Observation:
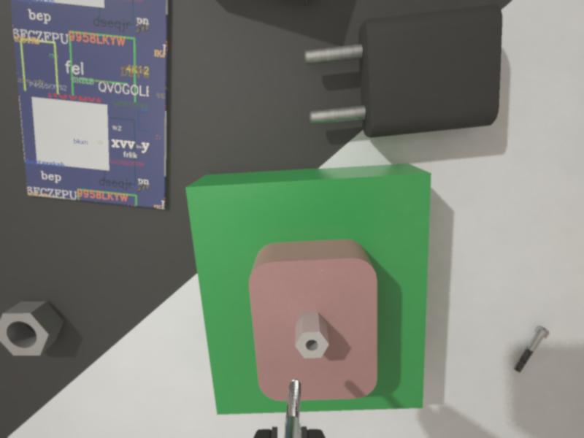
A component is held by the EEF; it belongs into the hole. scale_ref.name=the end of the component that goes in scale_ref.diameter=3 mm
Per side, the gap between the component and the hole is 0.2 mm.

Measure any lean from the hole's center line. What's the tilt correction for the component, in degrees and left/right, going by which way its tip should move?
2° left
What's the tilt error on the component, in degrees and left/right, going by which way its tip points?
2° right
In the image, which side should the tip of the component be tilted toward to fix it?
Left
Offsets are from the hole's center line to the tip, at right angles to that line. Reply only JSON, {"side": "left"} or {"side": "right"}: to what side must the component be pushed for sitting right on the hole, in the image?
{"side": "right"}
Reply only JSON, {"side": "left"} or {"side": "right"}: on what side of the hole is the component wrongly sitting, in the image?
{"side": "left"}
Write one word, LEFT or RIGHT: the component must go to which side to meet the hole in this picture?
RIGHT
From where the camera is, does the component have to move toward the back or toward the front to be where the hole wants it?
front
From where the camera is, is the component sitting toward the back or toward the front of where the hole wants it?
back
